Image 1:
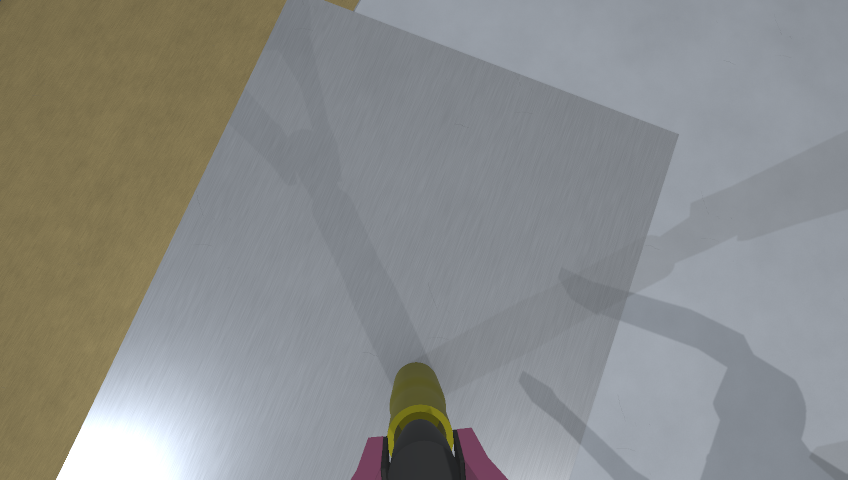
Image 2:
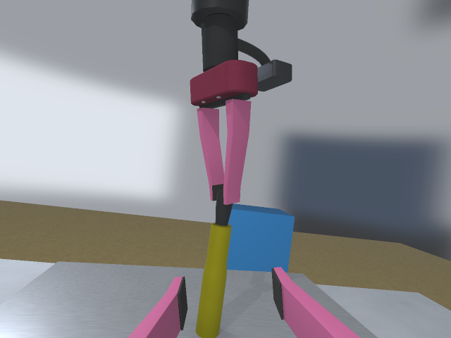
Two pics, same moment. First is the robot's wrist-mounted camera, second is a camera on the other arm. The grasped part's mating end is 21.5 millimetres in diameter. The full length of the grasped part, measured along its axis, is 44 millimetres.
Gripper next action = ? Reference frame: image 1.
It's lined up and straight, so guide it straight in.
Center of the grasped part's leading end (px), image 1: (420, 440)
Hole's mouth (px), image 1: (420, 439)
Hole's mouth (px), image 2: (221, 225)
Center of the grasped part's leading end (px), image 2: (221, 224)
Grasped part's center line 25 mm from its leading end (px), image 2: (224, 205)
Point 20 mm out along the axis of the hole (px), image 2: (223, 209)
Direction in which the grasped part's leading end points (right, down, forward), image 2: [-0.13, 0.99, 0.00]
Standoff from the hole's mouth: 1.1 mm
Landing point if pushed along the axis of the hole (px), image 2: (221, 225)
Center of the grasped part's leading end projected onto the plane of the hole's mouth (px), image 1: (420, 439)
